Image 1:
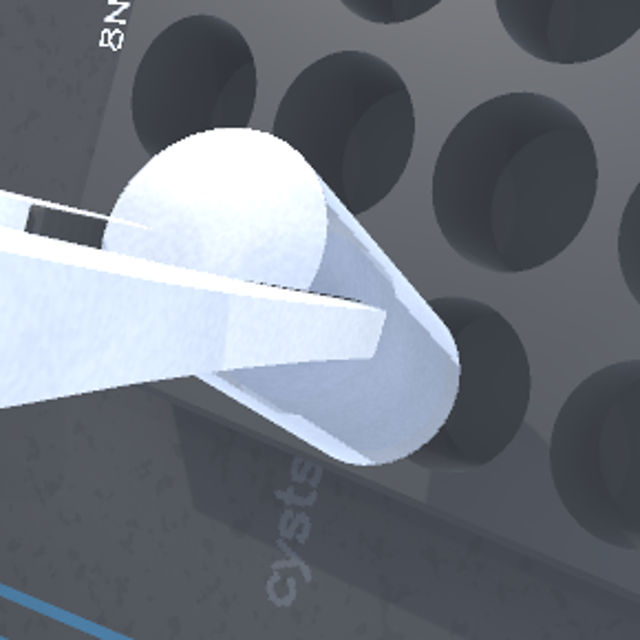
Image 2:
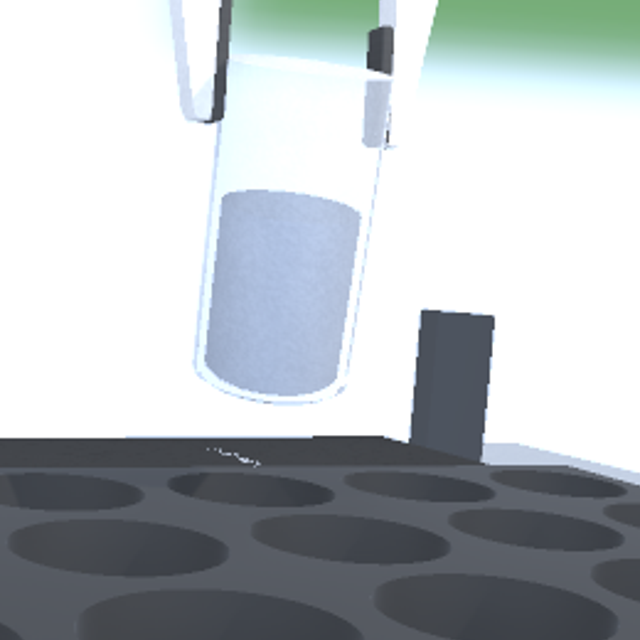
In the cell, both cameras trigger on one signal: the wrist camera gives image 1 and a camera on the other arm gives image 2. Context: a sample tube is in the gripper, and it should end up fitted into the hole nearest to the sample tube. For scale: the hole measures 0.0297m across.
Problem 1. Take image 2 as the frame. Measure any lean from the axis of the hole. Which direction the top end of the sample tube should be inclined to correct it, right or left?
It should be inclined to the left.
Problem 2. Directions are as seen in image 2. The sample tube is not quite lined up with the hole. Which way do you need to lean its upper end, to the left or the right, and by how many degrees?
To the left, 3°
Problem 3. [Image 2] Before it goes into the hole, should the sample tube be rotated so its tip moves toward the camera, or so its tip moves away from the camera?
It should be rotated so its tip moves toward the camera.
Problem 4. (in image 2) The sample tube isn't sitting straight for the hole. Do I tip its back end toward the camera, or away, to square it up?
Away
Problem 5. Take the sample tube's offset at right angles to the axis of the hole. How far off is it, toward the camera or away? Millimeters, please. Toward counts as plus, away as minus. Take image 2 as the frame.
-1.9 mm
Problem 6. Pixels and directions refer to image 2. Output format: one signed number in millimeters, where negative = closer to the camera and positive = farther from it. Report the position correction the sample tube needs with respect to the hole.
-1.9
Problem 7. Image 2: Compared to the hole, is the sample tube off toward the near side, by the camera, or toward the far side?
Toward the far side, 1.9 mm.
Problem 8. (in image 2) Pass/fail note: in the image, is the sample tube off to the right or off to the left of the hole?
Off to the right
